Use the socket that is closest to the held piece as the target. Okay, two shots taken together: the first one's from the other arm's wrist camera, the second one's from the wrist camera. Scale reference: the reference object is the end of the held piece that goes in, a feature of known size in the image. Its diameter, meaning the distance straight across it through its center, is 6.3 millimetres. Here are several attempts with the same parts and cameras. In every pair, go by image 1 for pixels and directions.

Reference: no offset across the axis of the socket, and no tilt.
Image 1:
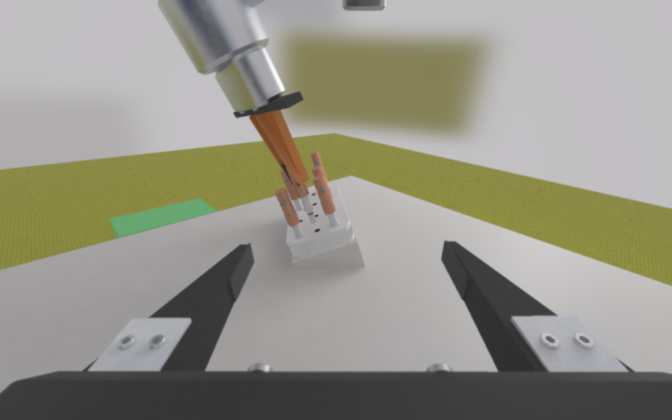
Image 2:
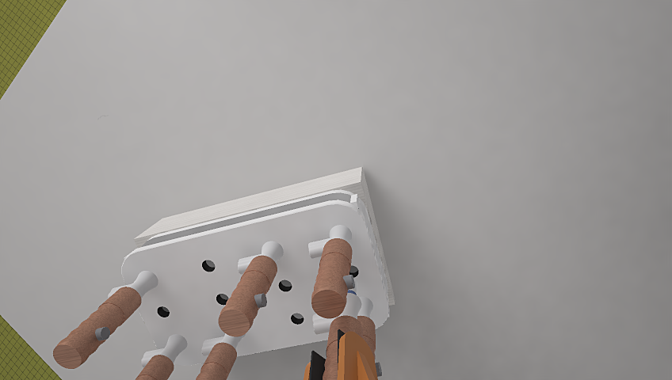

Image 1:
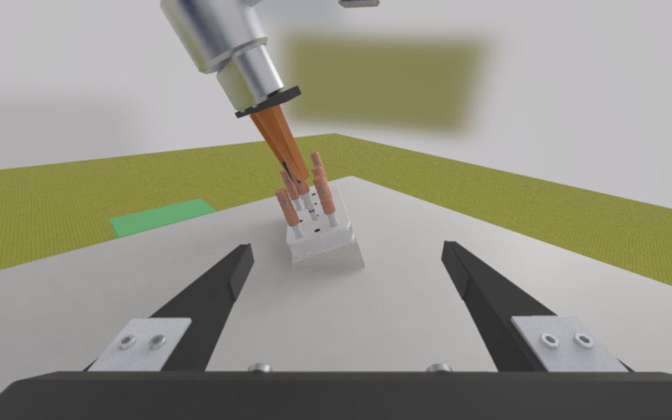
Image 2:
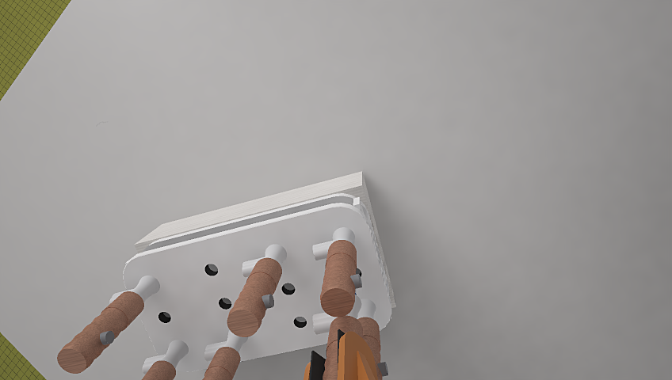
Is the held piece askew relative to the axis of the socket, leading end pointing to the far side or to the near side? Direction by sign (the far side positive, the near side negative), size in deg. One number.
-2
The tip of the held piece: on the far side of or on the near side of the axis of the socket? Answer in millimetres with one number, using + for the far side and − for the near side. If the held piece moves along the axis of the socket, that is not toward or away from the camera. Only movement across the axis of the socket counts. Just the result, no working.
0.9
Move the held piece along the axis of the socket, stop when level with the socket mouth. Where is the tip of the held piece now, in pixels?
(319, 229)

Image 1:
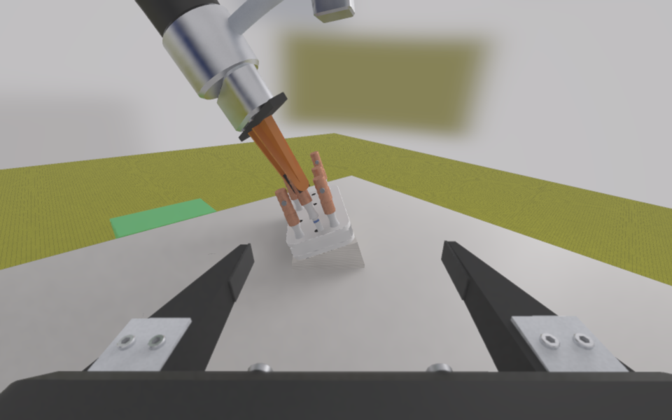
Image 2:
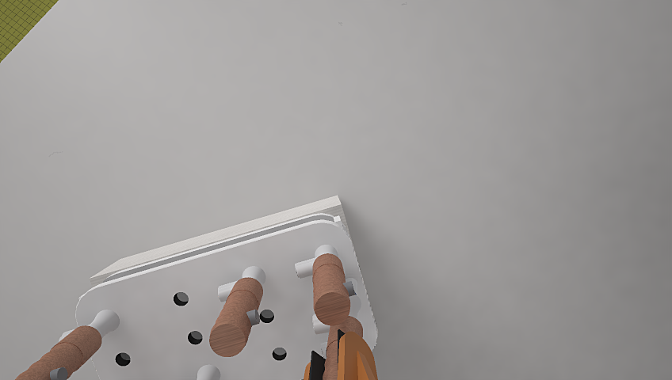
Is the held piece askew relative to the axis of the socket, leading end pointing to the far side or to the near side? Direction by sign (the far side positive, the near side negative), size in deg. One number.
-12
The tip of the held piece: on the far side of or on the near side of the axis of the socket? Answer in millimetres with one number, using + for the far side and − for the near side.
-7.6
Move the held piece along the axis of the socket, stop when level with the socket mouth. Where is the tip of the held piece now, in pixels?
(321, 232)
